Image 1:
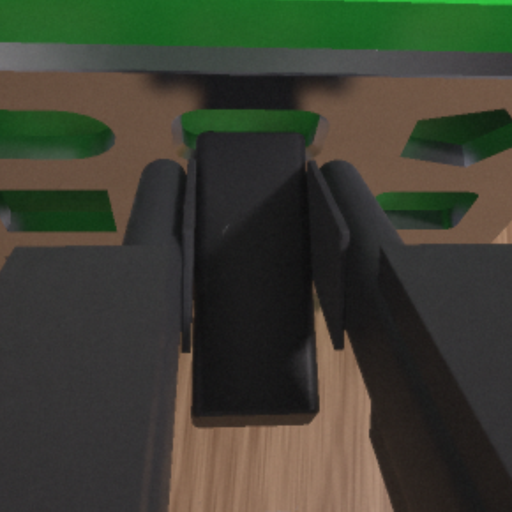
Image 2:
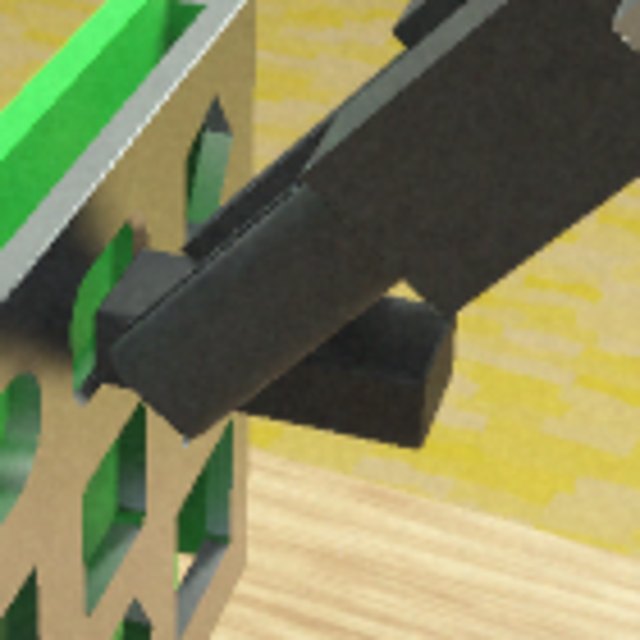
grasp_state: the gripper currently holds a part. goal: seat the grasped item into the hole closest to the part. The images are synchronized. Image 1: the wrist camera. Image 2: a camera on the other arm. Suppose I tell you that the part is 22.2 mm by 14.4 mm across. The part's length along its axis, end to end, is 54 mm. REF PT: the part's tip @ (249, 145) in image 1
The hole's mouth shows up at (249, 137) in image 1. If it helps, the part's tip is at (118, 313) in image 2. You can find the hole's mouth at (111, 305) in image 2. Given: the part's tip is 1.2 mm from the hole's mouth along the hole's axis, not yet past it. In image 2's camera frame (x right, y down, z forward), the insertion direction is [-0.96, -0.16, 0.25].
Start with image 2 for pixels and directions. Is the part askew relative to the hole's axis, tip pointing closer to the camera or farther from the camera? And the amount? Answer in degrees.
0°
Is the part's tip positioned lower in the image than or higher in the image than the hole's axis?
Lower
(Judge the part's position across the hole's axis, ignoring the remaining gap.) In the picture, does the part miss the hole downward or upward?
It misses downward in the picture.
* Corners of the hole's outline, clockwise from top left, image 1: (180, 113), (323, 115), (311, 159), (182, 158)
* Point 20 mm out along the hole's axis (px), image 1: (251, 228)
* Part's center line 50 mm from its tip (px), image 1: (253, 397)
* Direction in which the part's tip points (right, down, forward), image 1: [-0.04, -0.86, 0.50]
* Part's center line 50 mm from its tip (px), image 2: (415, 373)
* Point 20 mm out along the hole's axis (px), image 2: (227, 329)
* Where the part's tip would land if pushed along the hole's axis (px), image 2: (111, 312)
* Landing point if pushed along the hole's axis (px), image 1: (249, 140)
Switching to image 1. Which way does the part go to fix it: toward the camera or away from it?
Toward the camera, 1 mm.
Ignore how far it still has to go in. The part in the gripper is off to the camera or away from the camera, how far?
Away from the camera, 1 mm.
